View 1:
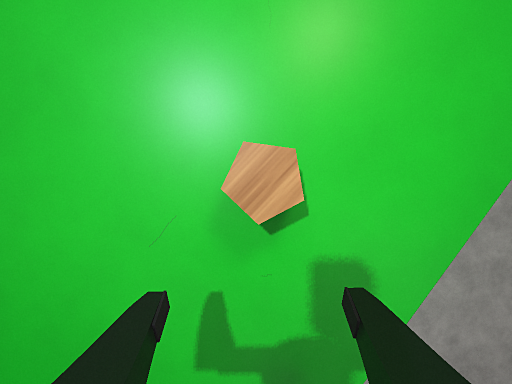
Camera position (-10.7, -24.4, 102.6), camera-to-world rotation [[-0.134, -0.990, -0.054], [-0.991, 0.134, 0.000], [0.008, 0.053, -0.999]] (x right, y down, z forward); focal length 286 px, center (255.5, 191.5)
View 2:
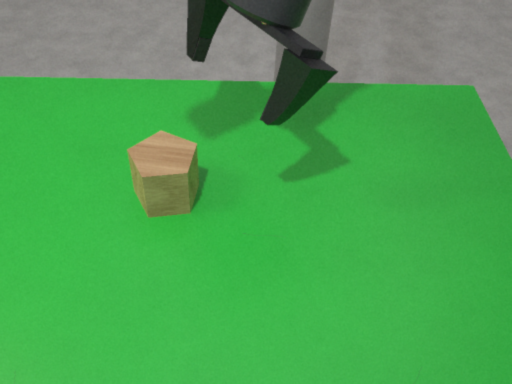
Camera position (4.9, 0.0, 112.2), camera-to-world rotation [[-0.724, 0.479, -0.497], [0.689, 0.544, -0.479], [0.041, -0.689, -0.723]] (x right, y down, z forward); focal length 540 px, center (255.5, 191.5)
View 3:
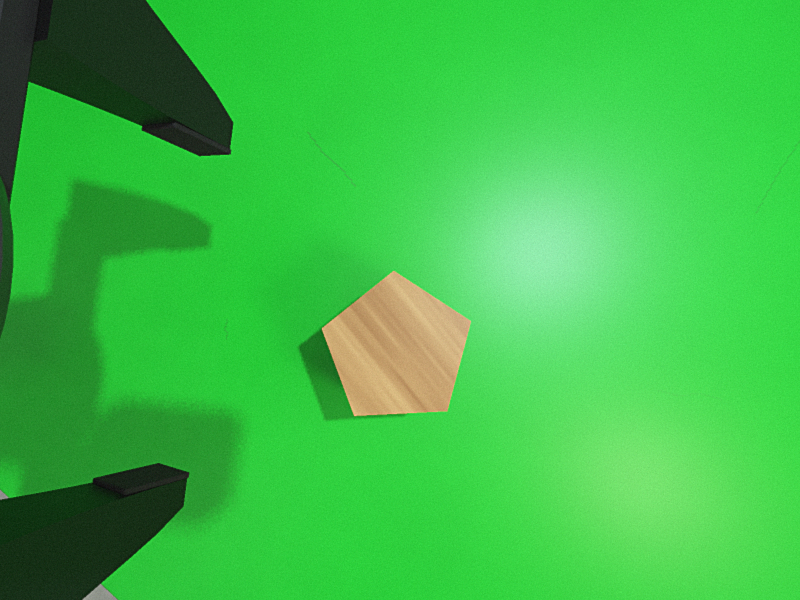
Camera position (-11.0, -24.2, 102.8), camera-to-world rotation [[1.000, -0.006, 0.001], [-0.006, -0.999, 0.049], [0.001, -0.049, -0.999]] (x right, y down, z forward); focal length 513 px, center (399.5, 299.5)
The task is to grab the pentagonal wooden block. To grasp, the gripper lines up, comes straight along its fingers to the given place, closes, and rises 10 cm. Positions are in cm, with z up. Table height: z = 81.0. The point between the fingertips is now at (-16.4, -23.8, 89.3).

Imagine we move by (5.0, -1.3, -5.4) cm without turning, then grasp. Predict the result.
It's held firmly, and lifts cleanly.

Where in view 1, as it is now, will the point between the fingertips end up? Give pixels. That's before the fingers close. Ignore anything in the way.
(265, 186)

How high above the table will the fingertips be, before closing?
2.8 cm

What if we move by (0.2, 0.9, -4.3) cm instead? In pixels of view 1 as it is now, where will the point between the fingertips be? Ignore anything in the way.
(241, 266)

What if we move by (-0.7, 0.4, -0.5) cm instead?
(248, 308)

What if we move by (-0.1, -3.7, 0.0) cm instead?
(333, 288)

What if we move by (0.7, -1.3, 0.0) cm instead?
(280, 278)

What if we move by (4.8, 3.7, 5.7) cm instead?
(95, 231)

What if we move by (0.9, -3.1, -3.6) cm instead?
(304, 249)

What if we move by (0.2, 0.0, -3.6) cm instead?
(255, 268)

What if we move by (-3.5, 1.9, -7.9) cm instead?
(236, 301)
